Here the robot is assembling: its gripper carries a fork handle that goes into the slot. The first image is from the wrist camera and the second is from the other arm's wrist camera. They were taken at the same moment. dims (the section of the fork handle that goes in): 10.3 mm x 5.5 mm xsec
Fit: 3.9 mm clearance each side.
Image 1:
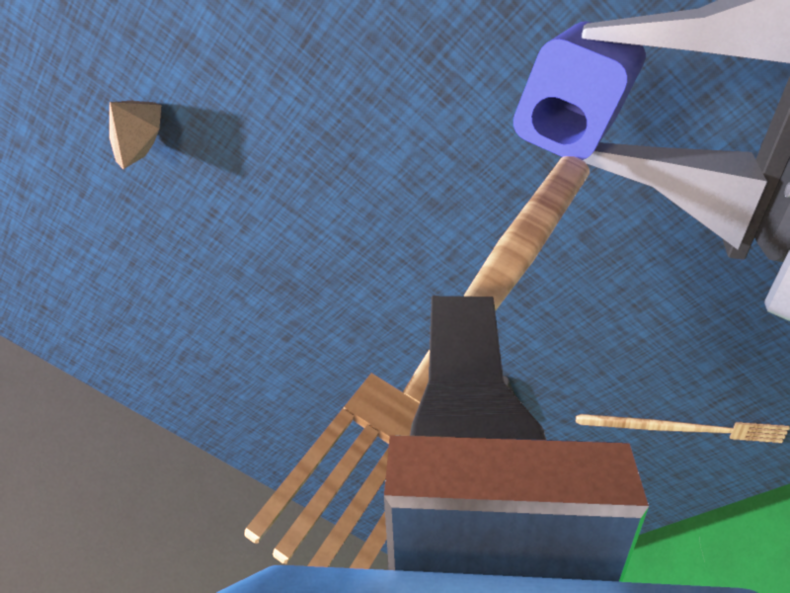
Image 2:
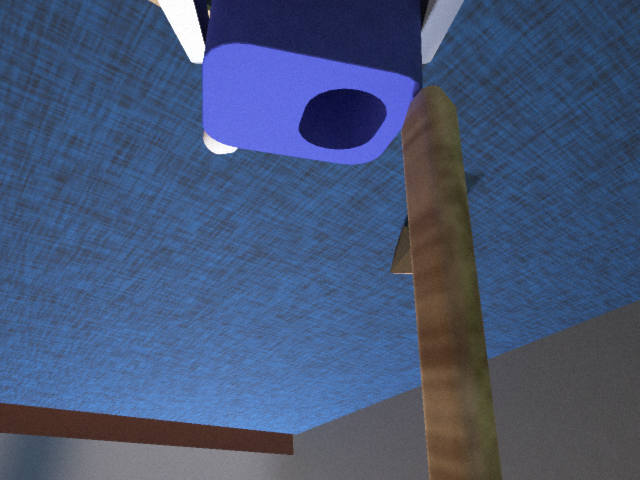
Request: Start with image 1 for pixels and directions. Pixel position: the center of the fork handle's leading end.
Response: (577, 163)

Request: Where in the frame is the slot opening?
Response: (558, 121)

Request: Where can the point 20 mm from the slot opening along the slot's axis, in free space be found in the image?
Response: (541, 139)

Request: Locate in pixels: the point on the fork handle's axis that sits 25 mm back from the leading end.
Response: (555, 194)

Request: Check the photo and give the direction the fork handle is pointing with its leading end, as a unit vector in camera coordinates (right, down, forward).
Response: [0.48, -0.53, 0.70]

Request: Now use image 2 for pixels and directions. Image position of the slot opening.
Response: (341, 122)

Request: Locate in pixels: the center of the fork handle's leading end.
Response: (425, 98)

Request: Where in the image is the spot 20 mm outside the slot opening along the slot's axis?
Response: (337, 235)

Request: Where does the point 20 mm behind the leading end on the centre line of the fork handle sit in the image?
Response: (438, 226)

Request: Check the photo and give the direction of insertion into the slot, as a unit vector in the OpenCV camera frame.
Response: [0.05, -0.95, 0.31]

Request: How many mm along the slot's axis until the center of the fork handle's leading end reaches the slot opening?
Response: 1.0 mm

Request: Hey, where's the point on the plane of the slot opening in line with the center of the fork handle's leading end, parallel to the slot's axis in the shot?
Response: (425, 92)

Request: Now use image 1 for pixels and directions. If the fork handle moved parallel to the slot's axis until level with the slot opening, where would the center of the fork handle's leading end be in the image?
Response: (578, 162)

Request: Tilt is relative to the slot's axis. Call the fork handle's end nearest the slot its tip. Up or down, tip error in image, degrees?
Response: Up 3.7°

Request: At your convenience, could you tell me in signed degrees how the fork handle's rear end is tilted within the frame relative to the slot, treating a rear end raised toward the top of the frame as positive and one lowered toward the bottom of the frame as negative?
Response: -3.7°

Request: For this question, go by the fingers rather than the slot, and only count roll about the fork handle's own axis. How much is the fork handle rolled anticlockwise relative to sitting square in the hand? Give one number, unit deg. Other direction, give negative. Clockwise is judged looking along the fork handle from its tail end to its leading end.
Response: -18.7

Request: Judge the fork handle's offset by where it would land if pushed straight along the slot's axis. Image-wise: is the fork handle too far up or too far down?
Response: Too far down

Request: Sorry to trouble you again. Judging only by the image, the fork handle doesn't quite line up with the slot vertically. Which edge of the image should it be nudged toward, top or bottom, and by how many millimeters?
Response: Top, 12.3 mm

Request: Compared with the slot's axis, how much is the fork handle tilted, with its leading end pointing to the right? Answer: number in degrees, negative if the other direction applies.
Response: 1.2

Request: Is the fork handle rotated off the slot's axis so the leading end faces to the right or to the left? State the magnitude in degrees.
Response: 1.2° right

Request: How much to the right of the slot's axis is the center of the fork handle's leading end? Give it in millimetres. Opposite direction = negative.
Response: 8.2

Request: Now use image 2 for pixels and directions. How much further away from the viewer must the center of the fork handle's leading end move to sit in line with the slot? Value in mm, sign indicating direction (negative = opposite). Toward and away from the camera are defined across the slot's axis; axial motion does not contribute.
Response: 7.1

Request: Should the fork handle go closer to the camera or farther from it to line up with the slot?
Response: Farther
